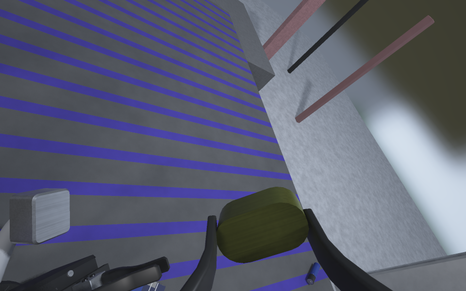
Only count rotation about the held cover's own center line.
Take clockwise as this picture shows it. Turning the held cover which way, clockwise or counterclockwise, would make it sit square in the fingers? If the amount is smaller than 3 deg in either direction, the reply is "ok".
Clockwise

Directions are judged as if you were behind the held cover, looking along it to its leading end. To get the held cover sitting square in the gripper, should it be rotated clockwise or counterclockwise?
Clockwise

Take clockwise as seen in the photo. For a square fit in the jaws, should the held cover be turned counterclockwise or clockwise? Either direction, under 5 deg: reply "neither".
Clockwise

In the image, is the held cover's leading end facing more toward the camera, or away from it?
Away

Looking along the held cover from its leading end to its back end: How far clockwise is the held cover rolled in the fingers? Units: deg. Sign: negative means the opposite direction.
19
